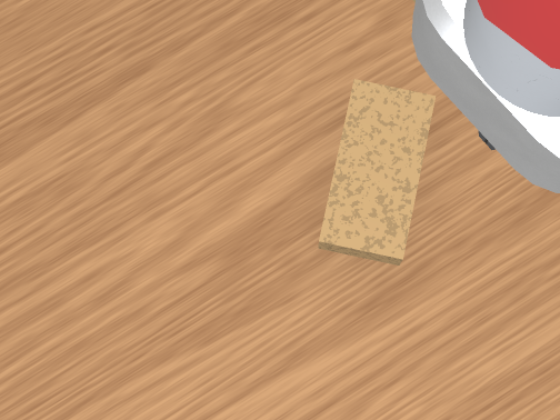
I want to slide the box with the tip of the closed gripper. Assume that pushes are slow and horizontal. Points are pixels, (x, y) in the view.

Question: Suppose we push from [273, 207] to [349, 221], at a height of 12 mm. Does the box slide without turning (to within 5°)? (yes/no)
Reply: no
